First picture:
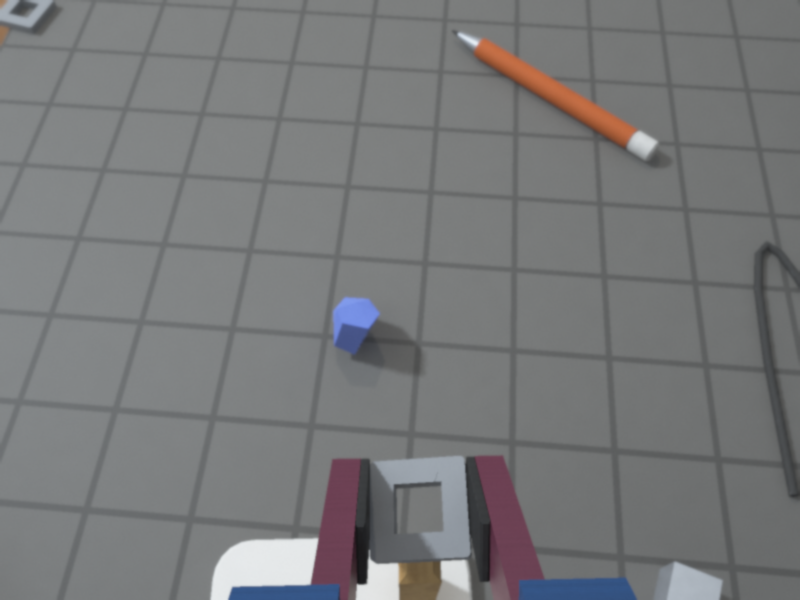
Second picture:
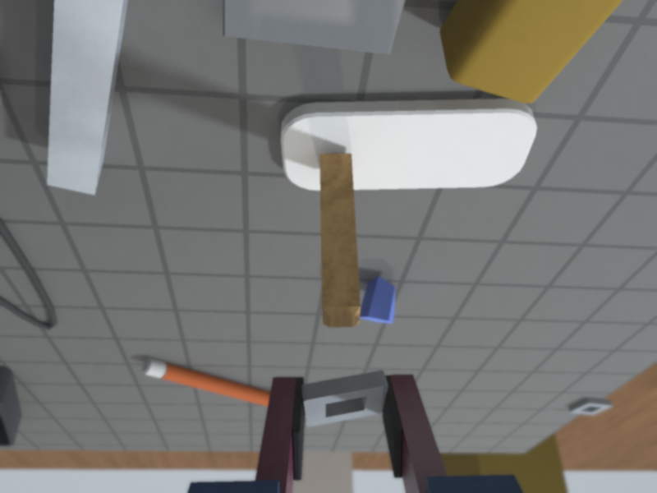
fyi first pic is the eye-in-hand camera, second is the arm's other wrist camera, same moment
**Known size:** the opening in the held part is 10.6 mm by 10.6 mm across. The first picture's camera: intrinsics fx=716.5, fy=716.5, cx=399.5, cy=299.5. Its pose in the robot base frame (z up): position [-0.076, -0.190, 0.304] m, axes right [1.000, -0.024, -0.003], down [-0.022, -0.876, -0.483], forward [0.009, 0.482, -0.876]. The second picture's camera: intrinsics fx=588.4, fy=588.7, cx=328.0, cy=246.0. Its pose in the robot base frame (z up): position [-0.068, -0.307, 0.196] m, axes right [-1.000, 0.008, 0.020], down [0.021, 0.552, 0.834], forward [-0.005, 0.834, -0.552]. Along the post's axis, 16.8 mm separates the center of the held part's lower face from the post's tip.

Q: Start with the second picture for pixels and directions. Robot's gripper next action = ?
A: Swing the held part's rear end 9° to the left, pivoting on its leading end. Shift the held part 7.4 mm nearer to the camera. Then slide it straight on.
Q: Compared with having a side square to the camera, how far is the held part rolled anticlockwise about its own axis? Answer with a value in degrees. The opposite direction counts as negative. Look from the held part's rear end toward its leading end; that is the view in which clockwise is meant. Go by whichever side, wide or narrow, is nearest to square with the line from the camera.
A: -5
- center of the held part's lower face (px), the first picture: (420, 511)
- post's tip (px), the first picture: (419, 559)
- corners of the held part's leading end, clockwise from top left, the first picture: (373, 466), (465, 460), (472, 559), (373, 564)
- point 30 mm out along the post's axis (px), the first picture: (422, 534)
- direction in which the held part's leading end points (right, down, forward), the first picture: [0.17, 0.46, 0.87]
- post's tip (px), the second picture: (341, 322)
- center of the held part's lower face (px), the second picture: (342, 391)
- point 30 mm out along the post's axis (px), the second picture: (345, 434)
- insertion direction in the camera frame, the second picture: [-0.02, -0.83, 0.55]
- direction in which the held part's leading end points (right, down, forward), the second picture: [-0.18, -0.81, 0.55]
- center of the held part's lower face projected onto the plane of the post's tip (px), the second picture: (340, 333)
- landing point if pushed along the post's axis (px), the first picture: (419, 527)
